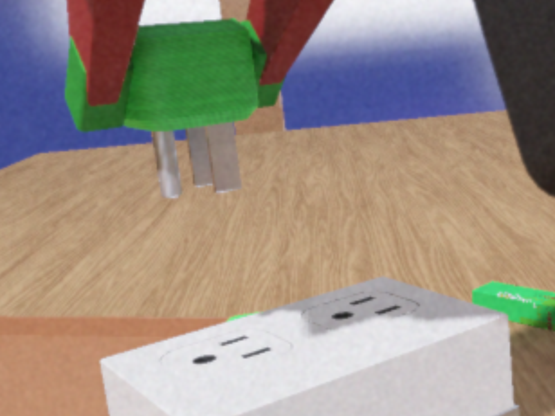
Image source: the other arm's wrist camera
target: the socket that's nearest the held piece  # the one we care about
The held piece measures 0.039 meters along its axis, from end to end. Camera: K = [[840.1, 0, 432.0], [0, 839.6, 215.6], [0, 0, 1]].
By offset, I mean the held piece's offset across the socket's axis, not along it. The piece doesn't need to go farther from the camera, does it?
Yes, it does.
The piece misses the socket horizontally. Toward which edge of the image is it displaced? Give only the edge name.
left
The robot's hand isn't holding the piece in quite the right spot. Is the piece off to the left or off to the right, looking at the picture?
It's off to the left.
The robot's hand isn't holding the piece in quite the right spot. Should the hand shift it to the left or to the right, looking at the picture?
It should shift it to the right.
